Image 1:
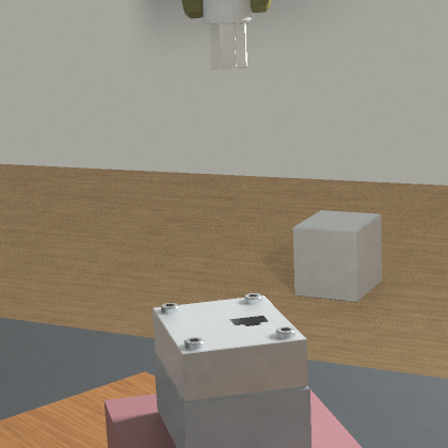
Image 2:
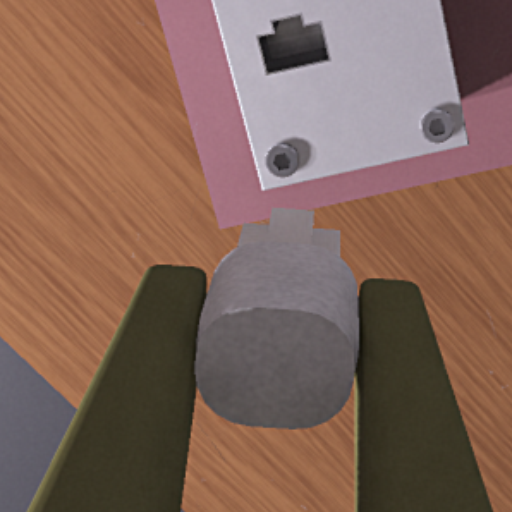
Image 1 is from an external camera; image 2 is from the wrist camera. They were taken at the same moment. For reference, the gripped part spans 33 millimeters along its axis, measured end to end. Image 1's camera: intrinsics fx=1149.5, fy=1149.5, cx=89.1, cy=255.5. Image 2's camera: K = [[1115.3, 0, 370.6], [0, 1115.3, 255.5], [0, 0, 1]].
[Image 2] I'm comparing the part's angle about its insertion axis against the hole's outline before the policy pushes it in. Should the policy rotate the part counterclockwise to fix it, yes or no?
Yes.
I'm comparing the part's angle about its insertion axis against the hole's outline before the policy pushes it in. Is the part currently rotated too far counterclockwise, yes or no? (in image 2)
No.
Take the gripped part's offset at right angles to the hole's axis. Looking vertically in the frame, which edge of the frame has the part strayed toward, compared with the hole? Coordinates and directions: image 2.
The bottom edge
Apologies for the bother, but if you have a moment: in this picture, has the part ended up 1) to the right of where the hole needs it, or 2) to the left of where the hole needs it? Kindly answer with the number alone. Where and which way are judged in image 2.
1
